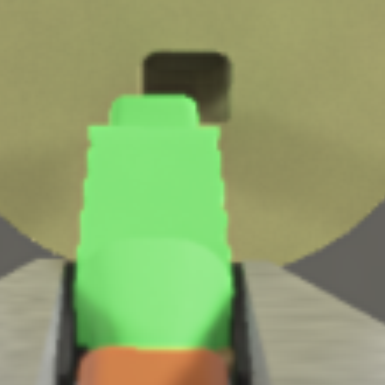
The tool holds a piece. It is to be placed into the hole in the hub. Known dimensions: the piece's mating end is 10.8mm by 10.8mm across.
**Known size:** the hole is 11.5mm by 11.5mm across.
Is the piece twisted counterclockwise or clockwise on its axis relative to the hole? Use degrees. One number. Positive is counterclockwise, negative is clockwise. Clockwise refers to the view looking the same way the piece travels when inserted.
0.0
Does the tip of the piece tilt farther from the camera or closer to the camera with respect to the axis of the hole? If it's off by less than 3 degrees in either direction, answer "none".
farther
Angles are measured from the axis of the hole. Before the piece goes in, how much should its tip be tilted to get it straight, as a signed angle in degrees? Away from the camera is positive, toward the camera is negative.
-9.1°
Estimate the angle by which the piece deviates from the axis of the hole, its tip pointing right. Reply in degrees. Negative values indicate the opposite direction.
-0.4
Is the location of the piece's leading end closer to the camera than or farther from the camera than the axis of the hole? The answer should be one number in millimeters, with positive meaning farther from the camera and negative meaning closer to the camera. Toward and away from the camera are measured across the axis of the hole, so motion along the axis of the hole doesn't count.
2.9
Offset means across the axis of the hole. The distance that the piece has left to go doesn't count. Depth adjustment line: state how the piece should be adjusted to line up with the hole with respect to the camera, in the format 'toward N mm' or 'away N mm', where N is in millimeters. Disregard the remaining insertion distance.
toward 2.9 mm
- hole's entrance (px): [185, 90]
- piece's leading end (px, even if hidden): [153, 132]
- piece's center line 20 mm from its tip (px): [153, 213]
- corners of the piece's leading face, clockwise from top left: [113, 95], [194, 96], [192, 167], [113, 167]
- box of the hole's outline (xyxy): [141, 52, 232, 126]
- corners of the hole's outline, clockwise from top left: [141, 52], [232, 53], [228, 126], [141, 126]
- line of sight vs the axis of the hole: 34.5 degrees
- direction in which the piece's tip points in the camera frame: [0.00, -0.34, 0.94]
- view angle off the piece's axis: 27.3 degrees
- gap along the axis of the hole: 5.1 mm
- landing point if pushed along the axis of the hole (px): [153, 109]
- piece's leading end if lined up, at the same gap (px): [186, 113]
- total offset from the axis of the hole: 5.1 mm
